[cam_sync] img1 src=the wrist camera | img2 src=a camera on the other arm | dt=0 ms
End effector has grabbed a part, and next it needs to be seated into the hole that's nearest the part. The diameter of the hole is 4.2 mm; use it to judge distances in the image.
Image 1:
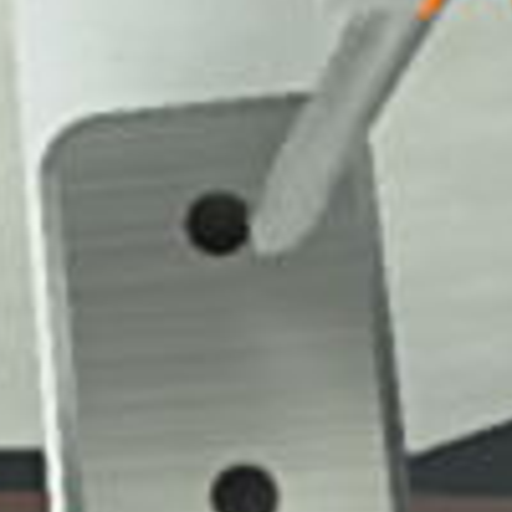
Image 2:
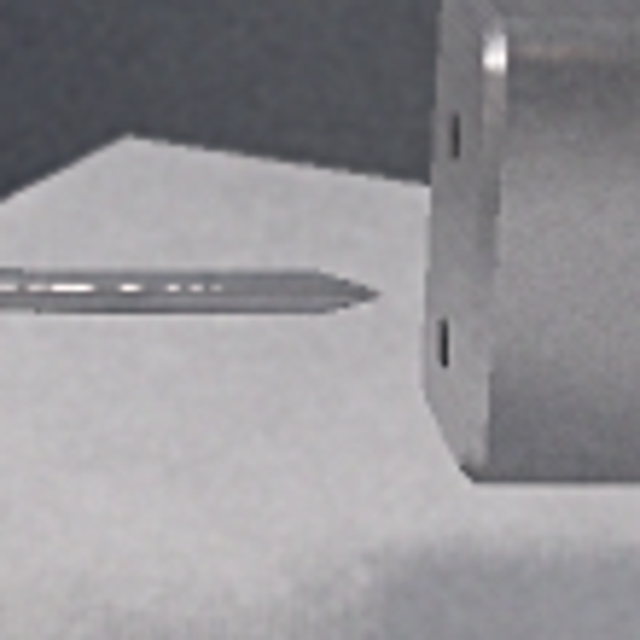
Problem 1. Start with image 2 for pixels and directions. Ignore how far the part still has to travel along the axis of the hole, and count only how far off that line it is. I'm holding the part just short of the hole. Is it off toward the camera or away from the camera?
It's off away from the camera.
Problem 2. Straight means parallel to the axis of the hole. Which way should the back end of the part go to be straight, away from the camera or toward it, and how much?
Toward the camera, 11.2 degrees.
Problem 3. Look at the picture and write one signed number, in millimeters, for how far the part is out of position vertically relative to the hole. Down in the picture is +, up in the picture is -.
-4 mm
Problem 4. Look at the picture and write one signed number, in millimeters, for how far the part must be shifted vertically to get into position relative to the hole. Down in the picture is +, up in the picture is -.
+4 mm
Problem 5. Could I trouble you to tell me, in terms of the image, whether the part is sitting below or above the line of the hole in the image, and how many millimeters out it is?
Above, 4 mm
